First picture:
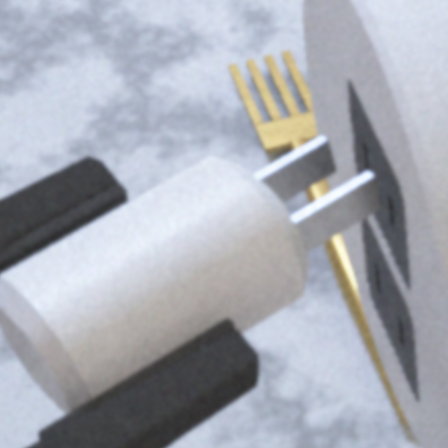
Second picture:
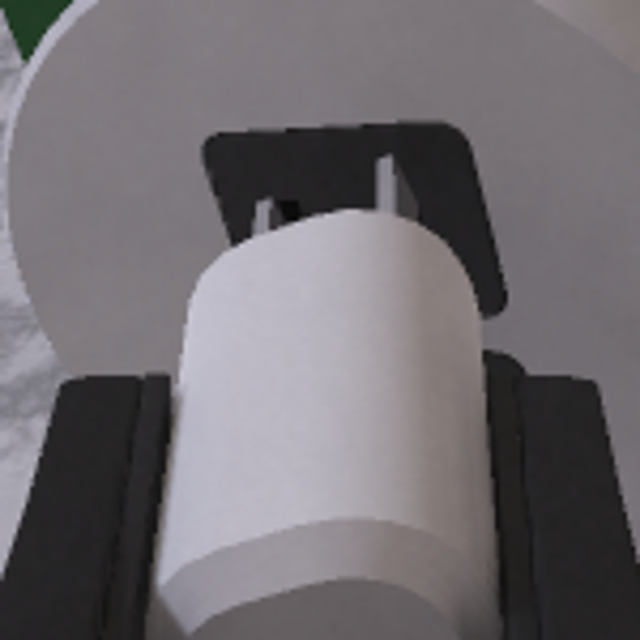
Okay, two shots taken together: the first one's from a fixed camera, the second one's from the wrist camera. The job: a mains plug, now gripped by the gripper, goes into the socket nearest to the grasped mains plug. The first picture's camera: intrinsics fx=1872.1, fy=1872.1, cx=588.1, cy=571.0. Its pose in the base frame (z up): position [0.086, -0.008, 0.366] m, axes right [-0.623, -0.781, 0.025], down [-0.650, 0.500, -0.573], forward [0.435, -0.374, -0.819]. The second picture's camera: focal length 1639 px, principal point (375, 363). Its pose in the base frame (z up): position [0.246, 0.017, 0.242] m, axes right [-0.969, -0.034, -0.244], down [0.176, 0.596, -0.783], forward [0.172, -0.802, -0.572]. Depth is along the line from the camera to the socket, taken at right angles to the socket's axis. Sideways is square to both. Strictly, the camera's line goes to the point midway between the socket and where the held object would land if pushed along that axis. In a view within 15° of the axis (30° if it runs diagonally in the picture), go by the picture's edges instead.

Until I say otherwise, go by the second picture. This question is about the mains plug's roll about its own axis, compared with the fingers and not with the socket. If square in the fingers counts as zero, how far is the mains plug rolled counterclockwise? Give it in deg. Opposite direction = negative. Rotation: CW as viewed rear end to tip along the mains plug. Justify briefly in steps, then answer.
Across its tip, its midline runs from (270, 225) to (405, 178)
Square in the fingers, that would run from (263, 202) to (411, 202)
So it's rolled about 23° counterclockwise
Answer: 23
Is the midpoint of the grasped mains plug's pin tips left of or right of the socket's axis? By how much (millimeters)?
left, 2.6 mm
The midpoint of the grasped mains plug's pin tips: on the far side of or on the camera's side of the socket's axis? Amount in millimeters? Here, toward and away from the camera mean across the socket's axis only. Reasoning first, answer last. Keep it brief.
The second picture: tip at (337, 202), socket at (353, 227)
The first picture: tip at (353, 170), socket at (378, 185)
Let g be the gap along the axis, d the offset away from the second picture's camera, and s the offset to the right in the second picture
s ≈ -2.6 mm
In the second picture it looks -1.3 mm out along the axis: 0.65 g + 0.76 d + 0.01 s = -1.3
In the first picture it looks 3.1 mm out along the axis: 0.98 g + 0.18 d - 0.02 s = 3.1
Solving: g = 4.1 mm, d = -5.1 mm
Answer: camera's side, 5.1 mm
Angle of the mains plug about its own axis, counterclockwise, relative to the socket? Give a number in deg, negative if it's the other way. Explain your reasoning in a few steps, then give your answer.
Across its tip, its midline runs from (270, 225) to (405, 178)
Matched to the socket, that would run from (267, 217) to (409, 186)
So it's rolled about 8° counterclockwise
Answer: 8
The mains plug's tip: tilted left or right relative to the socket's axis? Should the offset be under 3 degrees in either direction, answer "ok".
left
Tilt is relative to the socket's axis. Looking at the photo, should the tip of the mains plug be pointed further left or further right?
It should be pointed further right.
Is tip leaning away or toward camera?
away
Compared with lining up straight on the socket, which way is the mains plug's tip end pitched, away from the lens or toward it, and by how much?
Away from the lens, 9°
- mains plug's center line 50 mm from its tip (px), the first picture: (74, 334)
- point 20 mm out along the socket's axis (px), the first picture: (255, 216)
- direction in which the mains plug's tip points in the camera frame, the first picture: [0.77, -0.55, 0.33]
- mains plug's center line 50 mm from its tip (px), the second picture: (325, 589)
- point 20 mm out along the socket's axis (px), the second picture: (282, 350)
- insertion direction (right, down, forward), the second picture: [0.32, -0.62, 0.72]
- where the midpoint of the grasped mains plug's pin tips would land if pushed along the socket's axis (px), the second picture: (351, 179)
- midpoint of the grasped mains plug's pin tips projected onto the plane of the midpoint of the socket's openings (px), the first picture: (378, 164)
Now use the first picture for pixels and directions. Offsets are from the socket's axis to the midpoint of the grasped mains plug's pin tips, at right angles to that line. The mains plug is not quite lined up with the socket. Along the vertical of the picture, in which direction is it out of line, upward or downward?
Upward
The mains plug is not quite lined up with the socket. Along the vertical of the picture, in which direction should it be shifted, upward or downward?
Downward
